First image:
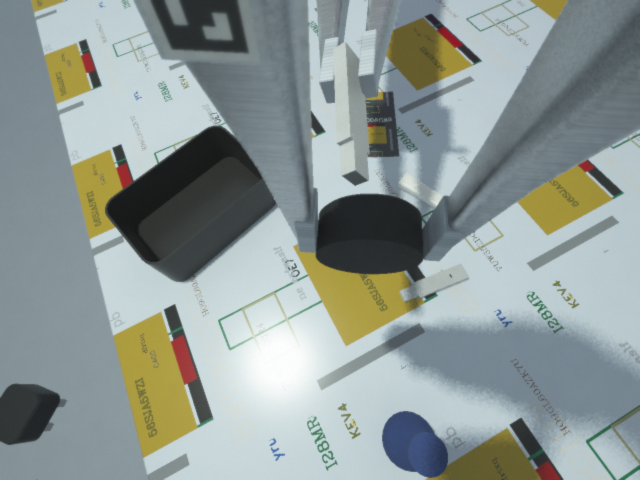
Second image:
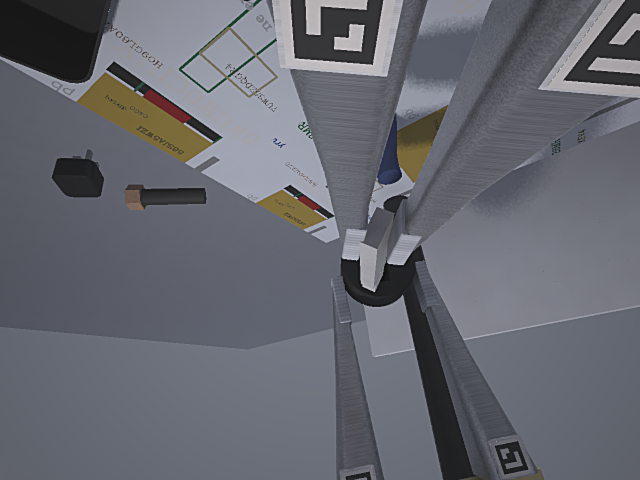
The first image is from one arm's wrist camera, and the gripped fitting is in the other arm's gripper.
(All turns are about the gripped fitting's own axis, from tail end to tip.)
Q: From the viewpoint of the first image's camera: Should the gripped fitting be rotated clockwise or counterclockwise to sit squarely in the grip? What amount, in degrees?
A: Clockwise, 20°
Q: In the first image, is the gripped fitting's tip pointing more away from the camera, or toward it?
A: Toward
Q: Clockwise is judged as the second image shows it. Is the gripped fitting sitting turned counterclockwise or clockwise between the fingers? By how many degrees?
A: Clockwise, 20°
